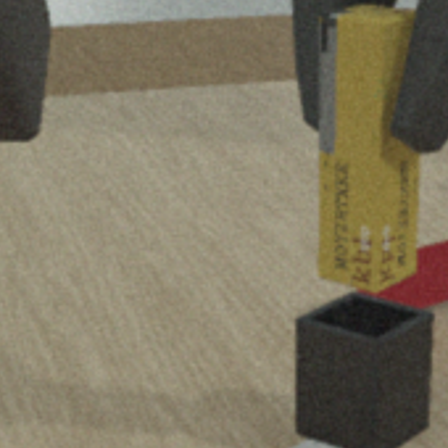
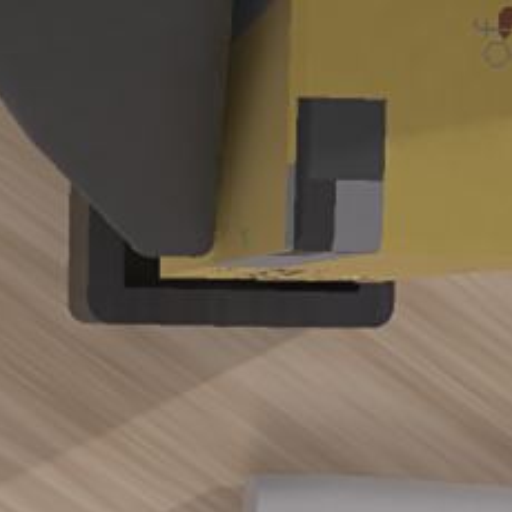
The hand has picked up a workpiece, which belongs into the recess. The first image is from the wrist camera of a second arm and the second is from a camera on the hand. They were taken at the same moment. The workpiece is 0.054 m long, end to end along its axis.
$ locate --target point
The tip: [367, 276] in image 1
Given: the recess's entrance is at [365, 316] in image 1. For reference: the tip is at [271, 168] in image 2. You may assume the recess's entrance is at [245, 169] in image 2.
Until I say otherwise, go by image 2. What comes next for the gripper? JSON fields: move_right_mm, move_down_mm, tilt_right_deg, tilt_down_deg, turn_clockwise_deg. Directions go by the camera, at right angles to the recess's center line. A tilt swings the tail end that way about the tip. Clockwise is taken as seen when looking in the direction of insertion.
{"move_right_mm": -0.5, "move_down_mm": -0.6, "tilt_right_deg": 0, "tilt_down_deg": 0, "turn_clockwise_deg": 0}

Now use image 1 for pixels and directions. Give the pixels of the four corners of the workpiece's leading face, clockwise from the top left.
[322, 278], [359, 261], [411, 274], [375, 293]

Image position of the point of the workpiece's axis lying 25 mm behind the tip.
[370, 159]

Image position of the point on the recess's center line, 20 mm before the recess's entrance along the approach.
[367, 225]

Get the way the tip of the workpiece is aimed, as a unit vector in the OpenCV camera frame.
[0.00, 0.93, 0.38]

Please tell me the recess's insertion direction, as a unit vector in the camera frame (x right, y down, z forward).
[0.00, 0.93, 0.38]

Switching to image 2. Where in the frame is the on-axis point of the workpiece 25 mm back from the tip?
[340, 135]

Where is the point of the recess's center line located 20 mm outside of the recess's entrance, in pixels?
[289, 145]

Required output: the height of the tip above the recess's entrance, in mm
9.1

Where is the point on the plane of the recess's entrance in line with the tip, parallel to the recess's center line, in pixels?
[252, 177]

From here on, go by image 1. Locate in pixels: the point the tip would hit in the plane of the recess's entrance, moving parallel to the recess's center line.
[366, 317]
